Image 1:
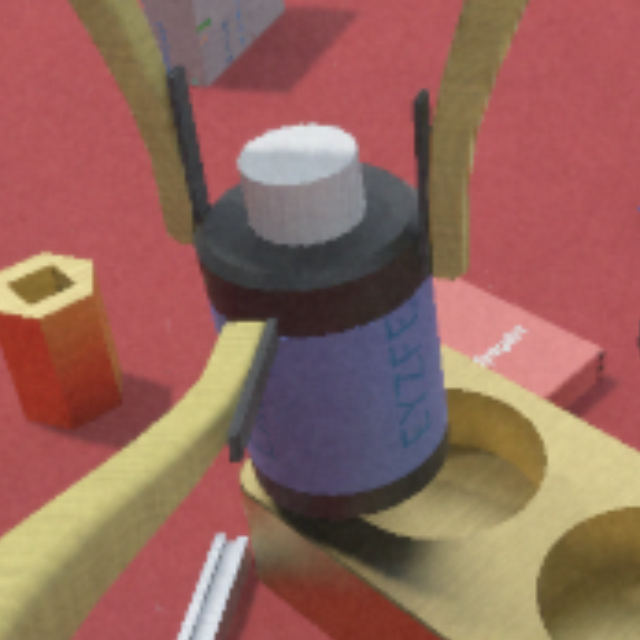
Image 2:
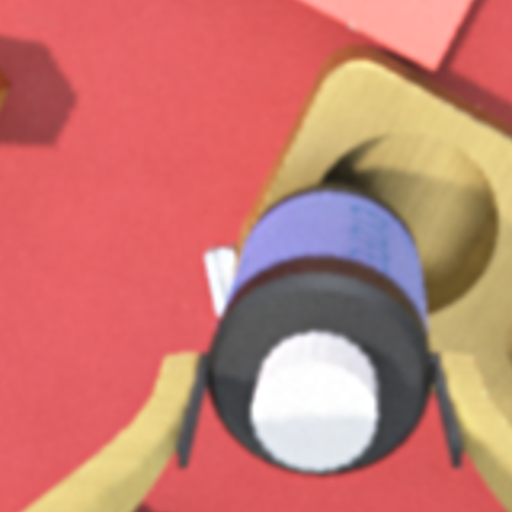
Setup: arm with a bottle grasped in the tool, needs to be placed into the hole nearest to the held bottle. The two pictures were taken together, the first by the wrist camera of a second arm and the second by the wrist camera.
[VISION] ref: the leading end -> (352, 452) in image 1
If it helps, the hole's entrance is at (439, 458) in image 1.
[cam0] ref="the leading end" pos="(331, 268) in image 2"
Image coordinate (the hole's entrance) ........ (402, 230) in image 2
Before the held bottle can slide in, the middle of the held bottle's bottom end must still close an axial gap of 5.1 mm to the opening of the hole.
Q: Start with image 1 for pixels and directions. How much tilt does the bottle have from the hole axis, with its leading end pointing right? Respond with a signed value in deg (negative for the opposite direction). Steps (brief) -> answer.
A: Leading end at (352, 452)
50 mm back along its center line: (316, 256)
If it were straight, that would be at (330, 255)
The difference has a component of 14.5 px left
At about 5.48 px/mm, that's 14.5 / 5.48 = 2.6 mm
Its back end leans asin(2.6 / 50) = 3° that way, so its leading end points right
Answer: 3
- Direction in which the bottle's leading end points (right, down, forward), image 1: [0.07, 0.77, 0.63]
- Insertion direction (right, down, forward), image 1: [0.02, 0.77, 0.63]
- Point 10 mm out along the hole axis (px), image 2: (405, 244)
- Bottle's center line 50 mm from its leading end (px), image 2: (320, 362)
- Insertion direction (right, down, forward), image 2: [0.00, -0.45, 0.89]
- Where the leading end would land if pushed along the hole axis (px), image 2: (330, 261)
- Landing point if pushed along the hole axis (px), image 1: (354, 469)

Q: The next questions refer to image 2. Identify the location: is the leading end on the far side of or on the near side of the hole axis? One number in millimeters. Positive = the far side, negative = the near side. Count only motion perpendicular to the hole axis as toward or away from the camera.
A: 5.0

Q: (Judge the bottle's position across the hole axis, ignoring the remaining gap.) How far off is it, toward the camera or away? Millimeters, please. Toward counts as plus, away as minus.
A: -5.0 mm
